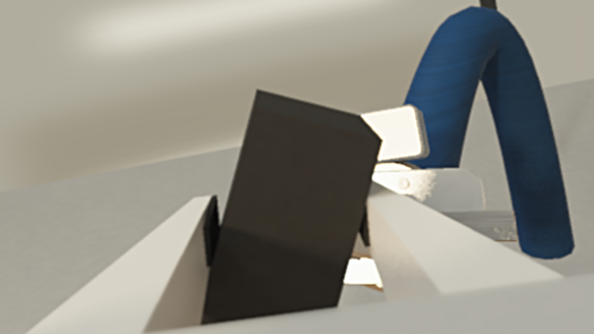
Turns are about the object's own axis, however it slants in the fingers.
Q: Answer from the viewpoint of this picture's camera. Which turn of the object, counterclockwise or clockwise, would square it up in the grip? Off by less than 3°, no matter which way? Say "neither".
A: counterclockwise
